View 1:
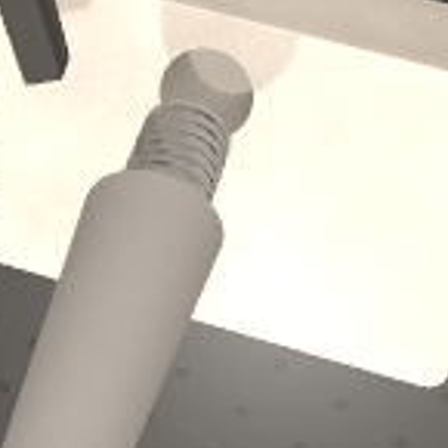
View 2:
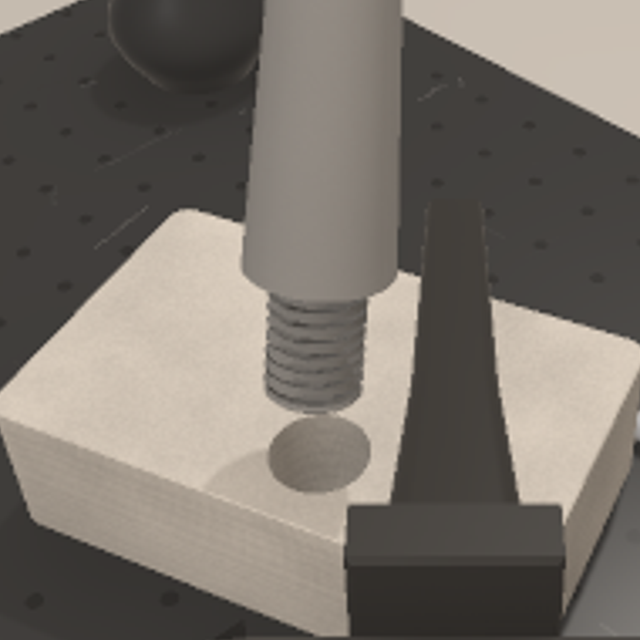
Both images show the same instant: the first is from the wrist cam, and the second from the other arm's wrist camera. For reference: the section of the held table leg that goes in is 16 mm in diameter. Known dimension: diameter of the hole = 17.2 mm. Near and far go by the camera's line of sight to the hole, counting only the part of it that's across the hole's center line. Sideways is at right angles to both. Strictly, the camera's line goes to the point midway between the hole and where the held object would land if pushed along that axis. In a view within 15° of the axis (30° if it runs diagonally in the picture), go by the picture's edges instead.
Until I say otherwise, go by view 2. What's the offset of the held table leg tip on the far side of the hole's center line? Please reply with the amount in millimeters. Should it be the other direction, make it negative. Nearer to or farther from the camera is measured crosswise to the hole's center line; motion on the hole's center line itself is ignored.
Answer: 1.0

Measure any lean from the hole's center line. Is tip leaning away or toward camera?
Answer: toward

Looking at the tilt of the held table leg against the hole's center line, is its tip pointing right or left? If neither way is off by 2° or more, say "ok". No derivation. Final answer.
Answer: left

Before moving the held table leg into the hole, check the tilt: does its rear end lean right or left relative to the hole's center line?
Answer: right
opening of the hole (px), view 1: [205, 95]
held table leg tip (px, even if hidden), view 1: [188, 133]
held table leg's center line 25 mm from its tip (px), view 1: [147, 238]
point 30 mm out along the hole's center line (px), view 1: [162, 169]
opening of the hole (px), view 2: [319, 453]
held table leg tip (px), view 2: [313, 391]
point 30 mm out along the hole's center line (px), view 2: [304, 321]
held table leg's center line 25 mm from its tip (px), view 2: [320, 247]
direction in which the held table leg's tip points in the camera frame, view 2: [-0.09, 0.90, 0.42]
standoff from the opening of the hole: 13.9 mm
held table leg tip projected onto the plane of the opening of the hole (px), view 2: [319, 448]
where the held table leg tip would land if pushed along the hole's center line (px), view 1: [207, 100]
